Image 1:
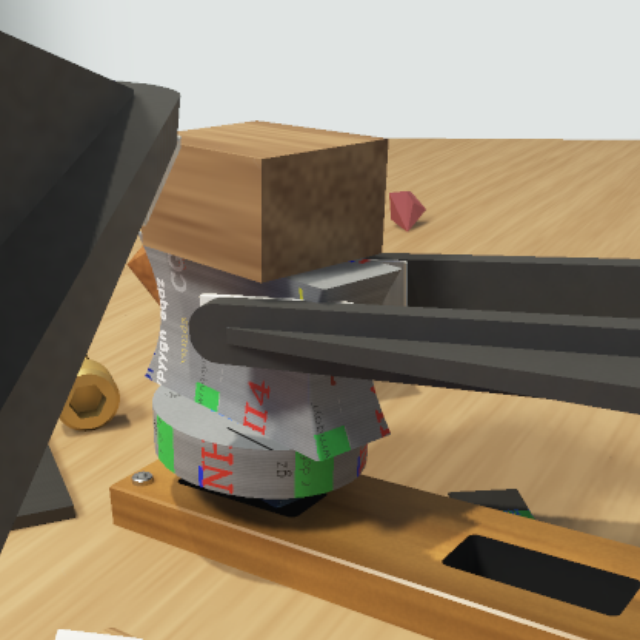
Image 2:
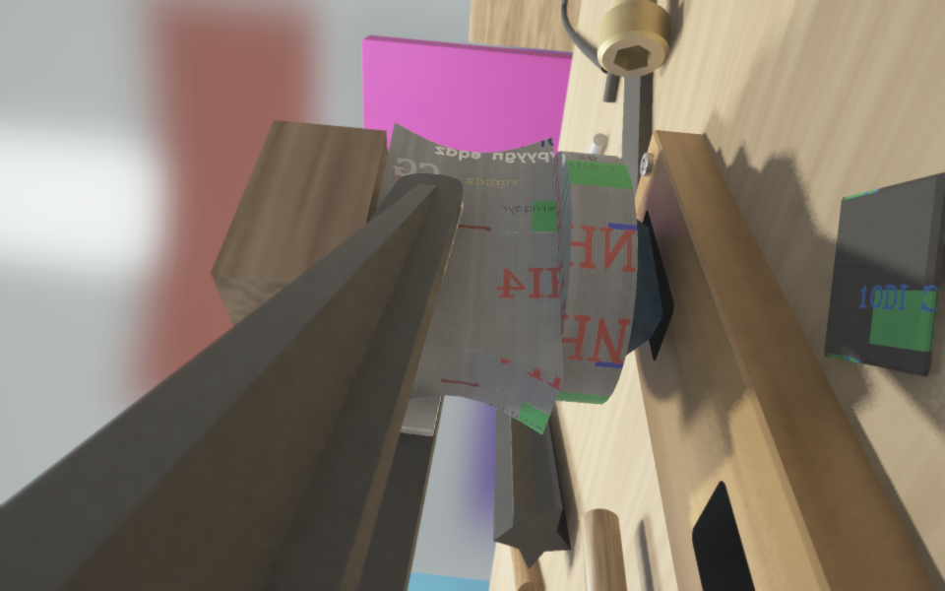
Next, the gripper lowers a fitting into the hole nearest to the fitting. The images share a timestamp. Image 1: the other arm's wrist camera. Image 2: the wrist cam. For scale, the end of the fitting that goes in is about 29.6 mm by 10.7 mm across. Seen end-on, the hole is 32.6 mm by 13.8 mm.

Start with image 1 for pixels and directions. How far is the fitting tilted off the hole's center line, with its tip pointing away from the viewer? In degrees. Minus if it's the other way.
1
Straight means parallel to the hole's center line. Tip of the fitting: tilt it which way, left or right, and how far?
3° to the right
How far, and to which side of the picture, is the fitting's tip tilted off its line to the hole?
3° to the left
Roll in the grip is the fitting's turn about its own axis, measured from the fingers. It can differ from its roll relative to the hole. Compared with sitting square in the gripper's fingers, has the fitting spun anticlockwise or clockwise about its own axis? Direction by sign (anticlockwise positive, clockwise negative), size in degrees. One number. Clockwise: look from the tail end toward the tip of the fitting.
-25
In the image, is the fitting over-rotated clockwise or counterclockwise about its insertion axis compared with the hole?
clockwise
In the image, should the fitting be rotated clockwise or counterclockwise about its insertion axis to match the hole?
counterclockwise
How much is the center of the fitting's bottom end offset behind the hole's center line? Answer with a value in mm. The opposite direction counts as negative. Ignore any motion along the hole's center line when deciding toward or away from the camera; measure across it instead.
-0.4
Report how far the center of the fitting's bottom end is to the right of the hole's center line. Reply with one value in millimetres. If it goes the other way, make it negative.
1.8
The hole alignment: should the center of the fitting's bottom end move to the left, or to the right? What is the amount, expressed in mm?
left, 1.8 mm
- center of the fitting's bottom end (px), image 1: x=258, y=485
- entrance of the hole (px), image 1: x=250, y=487
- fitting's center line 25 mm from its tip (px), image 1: x=258, y=378
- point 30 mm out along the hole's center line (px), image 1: x=243, y=358
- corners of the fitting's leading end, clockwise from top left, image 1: x=214, y=473, x=241, y=463, x=304, y=497, x=276, y=508
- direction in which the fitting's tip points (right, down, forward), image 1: [0.03, 0.90, 0.43]
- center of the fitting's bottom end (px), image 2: x=649, y=281
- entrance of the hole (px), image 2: x=650, y=280
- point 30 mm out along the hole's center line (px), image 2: x=497, y=264
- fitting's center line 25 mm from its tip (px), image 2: x=519, y=270
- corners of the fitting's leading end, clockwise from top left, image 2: x=648, y=227, x=663, y=315, x=649, y=339, x=637, y=253
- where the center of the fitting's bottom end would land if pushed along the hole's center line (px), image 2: x=652, y=282
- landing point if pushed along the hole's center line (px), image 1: x=258, y=487
